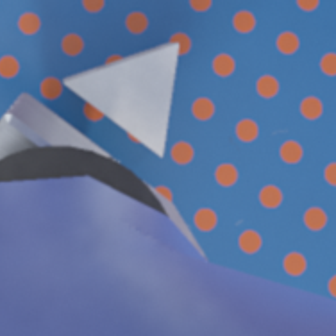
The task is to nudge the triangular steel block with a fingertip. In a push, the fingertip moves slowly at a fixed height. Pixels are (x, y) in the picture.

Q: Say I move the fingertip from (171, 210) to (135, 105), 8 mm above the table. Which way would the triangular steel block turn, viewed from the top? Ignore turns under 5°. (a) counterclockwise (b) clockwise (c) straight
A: a
